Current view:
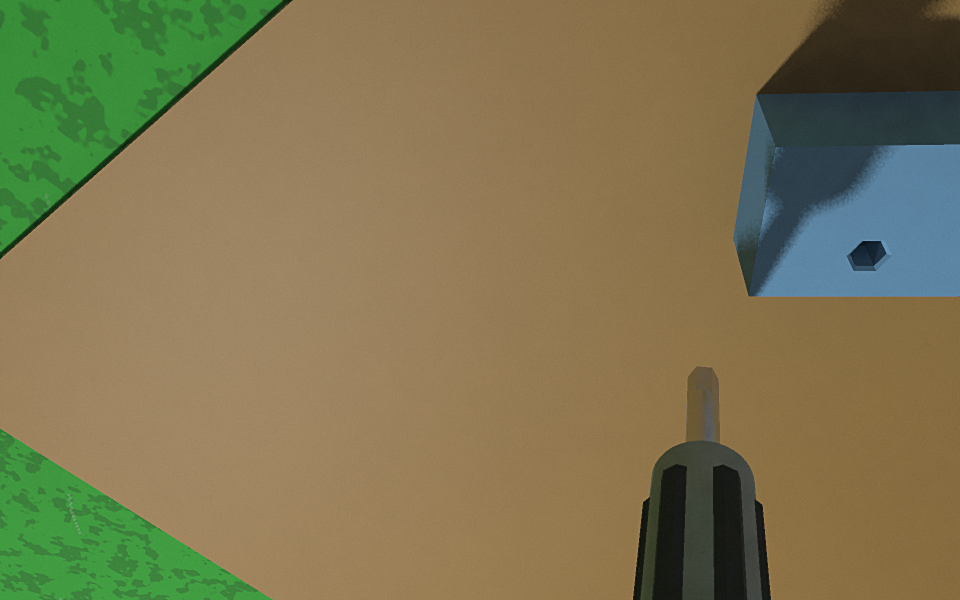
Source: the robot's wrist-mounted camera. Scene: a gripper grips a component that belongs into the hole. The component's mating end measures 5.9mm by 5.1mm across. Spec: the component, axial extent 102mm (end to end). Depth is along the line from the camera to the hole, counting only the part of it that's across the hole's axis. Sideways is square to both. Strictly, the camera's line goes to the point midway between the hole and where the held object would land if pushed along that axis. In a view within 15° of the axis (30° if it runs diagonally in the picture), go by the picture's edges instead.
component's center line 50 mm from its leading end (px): (701, 539)
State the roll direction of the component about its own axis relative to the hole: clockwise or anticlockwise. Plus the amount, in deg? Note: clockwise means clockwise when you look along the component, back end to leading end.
0 degrees
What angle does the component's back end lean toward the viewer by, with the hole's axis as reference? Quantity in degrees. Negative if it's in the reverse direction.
18
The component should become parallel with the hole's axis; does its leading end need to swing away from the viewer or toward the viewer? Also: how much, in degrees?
toward, 18 degrees
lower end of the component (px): (703, 377)
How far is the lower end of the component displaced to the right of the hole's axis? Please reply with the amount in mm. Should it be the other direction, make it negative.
-35.3
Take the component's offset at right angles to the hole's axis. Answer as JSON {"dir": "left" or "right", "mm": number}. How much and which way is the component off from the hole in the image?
{"dir": "left", "mm": 35.3}
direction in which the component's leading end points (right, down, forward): [0.22, -0.41, 0.89]
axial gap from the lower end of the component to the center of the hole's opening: 8.1 mm
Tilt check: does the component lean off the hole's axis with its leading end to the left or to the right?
right
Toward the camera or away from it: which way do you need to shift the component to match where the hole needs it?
Toward
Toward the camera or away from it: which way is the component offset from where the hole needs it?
Away
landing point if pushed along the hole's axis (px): (697, 349)
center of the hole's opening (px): (869, 255)
